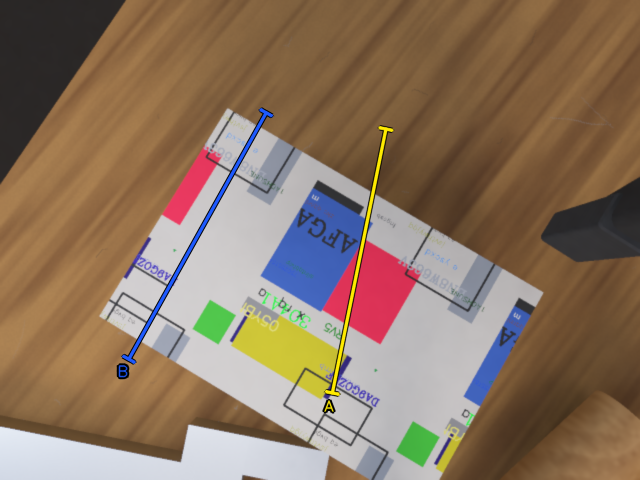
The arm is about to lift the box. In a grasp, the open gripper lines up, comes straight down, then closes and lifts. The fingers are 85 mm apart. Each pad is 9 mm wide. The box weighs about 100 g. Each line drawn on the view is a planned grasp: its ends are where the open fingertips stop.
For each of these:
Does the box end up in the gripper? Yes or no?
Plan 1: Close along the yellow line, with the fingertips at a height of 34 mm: No
